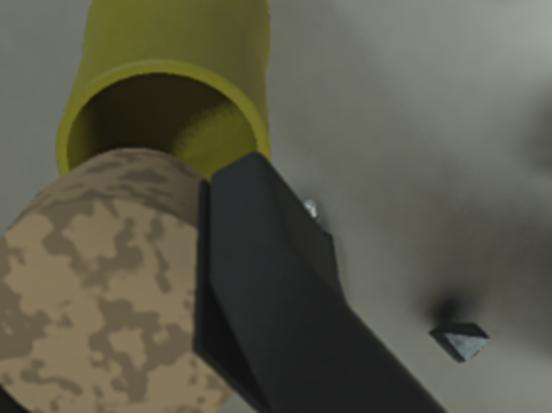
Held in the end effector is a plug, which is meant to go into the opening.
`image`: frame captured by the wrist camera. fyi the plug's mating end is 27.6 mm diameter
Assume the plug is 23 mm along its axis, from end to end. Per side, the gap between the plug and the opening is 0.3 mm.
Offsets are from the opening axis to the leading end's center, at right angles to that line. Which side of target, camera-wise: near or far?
Near.
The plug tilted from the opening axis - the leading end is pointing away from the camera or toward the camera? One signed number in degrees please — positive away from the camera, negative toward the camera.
11
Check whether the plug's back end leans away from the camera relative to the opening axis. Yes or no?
no
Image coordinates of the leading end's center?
(138, 232)
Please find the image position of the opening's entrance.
(162, 159)
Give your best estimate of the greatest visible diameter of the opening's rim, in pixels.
192 px
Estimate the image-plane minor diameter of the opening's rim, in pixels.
163 px
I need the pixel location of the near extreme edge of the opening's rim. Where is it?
(174, 73)
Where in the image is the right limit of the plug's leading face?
(227, 247)
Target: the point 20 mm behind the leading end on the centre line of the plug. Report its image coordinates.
(115, 313)
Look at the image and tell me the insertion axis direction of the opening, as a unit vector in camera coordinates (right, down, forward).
[0.02, -0.48, 0.88]
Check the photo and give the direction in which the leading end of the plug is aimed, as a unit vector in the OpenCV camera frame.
[0.05, -0.31, 0.95]
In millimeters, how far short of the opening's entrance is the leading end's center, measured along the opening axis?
21 mm
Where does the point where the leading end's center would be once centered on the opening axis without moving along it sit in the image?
(151, 247)
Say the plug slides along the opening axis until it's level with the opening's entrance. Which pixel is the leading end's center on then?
(151, 146)
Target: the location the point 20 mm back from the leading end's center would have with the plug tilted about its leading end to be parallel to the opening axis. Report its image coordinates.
(122, 342)
